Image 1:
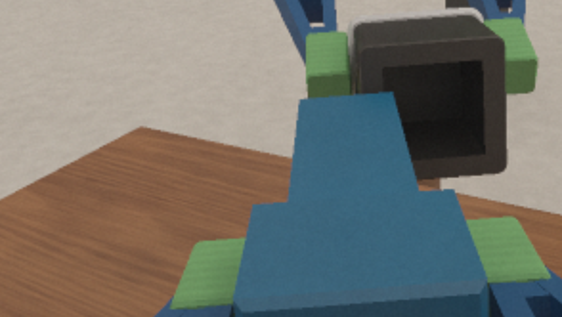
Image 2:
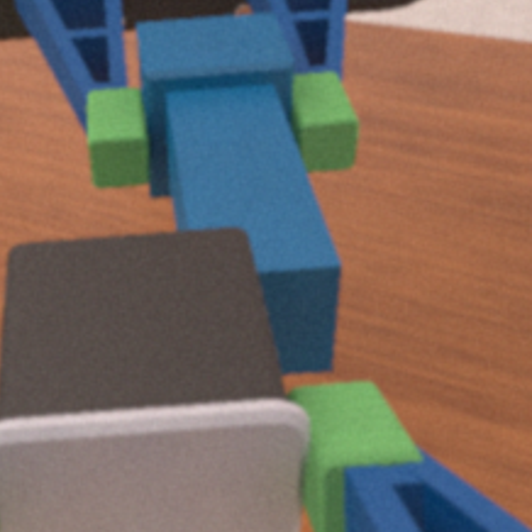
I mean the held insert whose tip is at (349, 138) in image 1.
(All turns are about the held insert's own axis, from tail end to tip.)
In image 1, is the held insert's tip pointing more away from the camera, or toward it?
away
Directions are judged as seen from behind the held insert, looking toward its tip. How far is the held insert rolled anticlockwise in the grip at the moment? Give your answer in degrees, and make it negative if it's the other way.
0
